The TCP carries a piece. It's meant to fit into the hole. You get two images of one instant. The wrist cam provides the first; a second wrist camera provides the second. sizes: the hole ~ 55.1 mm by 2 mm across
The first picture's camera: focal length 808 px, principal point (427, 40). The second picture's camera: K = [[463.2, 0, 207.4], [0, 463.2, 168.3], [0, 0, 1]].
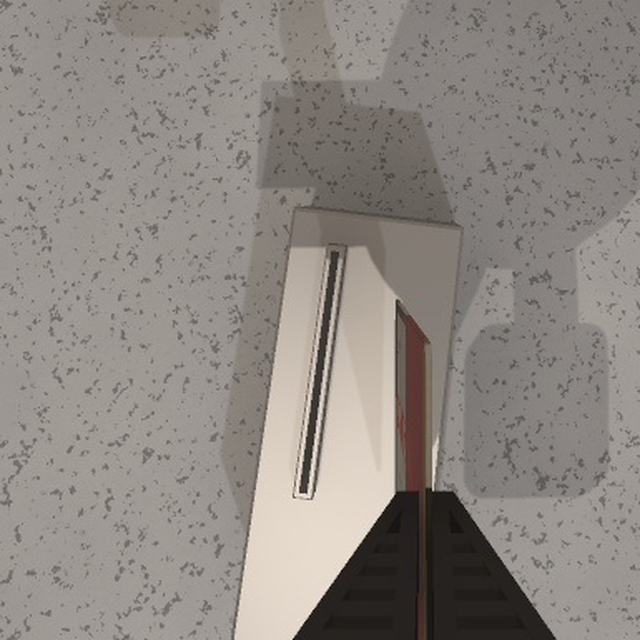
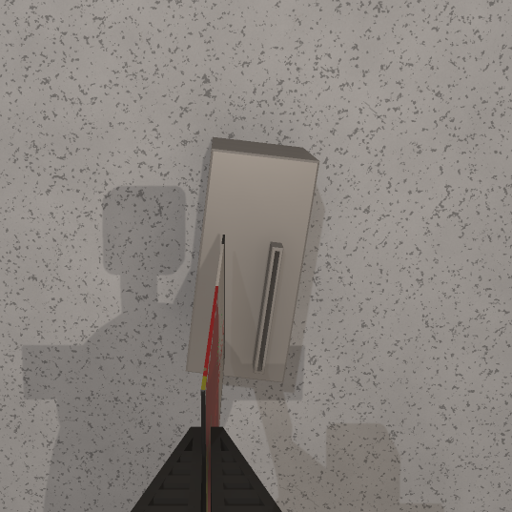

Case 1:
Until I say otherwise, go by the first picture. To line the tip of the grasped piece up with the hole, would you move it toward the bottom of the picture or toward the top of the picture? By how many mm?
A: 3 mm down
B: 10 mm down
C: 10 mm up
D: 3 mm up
C
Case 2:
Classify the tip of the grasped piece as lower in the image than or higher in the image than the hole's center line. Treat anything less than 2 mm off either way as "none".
Lower
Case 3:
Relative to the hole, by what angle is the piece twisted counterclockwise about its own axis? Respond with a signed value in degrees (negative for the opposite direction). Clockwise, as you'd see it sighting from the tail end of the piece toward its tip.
+7
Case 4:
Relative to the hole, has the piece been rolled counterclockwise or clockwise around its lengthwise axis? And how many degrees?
Counterclockwise, 7°
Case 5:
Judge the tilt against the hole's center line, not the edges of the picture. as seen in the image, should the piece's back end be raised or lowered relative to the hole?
it should be lowered.
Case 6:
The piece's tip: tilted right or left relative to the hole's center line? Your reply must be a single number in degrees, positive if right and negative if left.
-4
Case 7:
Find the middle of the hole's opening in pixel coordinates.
(319, 368)
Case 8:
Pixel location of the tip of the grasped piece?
(396, 422)
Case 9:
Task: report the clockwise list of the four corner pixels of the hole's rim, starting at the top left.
(331, 252), (339, 253), (307, 492), (298, 491)
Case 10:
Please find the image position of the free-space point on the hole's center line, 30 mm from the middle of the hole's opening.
(303, 399)
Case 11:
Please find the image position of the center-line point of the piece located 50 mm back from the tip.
(411, 486)
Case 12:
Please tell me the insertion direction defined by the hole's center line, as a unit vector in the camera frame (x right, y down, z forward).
[-0.02, 0.19, 0.98]
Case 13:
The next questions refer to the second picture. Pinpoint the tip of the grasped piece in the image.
(223, 297)
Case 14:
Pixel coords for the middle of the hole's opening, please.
(268, 312)
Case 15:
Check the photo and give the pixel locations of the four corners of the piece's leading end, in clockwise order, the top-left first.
(222, 237), (225, 237), (224, 353), (222, 353)
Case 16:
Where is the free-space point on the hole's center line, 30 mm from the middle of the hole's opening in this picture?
(277, 354)
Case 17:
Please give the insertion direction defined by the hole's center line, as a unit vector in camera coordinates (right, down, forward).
[0.02, -0.19, 0.98]
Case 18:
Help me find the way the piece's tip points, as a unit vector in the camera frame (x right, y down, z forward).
[0.08, -0.24, 0.97]
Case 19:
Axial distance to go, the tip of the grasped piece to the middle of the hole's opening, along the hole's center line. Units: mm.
7 mm
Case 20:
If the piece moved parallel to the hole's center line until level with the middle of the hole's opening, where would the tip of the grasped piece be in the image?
(223, 289)
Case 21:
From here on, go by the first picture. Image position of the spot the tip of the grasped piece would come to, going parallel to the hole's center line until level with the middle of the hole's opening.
(397, 414)
